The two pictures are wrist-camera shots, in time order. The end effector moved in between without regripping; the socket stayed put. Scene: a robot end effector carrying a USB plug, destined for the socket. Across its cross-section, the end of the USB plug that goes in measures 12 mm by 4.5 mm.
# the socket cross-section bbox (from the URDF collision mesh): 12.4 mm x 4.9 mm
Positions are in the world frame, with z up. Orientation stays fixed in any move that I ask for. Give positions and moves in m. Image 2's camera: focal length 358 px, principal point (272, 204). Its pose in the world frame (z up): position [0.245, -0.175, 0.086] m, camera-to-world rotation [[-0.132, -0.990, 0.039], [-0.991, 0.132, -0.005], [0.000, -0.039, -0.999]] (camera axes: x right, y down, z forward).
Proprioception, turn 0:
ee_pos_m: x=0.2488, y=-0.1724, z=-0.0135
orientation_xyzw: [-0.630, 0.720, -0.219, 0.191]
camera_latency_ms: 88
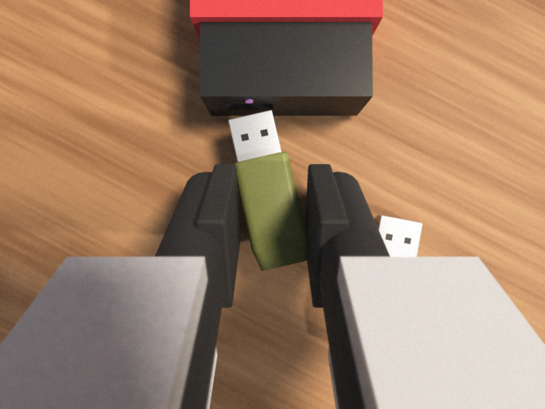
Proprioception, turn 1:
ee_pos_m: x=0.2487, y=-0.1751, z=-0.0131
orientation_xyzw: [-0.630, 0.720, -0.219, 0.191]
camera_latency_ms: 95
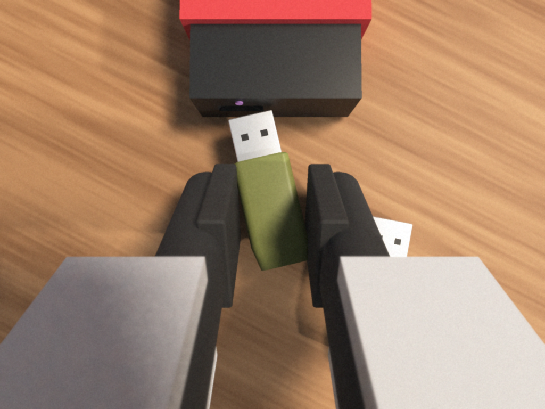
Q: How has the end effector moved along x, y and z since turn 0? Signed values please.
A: x=-0.0001, y=-0.0027, z=0.0004

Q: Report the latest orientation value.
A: [-0.630, 0.720, -0.219, 0.191]
